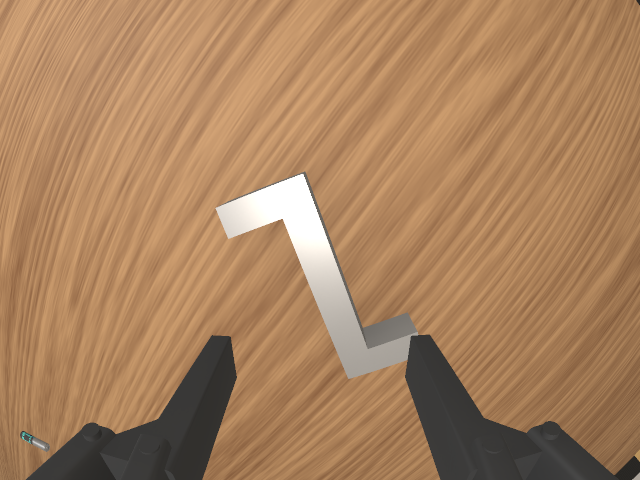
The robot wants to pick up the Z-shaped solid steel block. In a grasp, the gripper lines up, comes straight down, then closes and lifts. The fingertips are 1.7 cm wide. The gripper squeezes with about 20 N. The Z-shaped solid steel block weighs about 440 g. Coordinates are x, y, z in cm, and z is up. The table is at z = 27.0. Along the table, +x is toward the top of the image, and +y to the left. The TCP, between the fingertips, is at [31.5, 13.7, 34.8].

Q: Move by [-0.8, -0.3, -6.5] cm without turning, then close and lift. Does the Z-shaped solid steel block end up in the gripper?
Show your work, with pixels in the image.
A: Open fingertips: [270, 297] and [381, 297]
Their height above the table: 1.3 cm
Way in: clear.
The fingers overlap it by 1.0 cm from their tips.
Width at the pads: 2.1 cm
Once gripped, the pads press on it head-on.
Weight: about 440 g
Center of mass: [328, 280], 0.9 cm horizontally from the middle of where it's gripped
The pads can hold that.
Answer: Yes.

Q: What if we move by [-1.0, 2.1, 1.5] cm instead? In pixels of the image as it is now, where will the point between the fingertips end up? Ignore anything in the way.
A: [251, 410]

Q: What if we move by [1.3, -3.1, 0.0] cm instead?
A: [418, 322]

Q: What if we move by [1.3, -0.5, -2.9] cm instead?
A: [332, 288]

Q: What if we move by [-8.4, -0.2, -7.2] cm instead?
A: [324, 401]

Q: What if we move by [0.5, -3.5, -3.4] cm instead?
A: [403, 300]

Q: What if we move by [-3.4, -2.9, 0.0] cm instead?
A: [396, 427]

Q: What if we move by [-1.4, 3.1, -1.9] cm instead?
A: [242, 358]
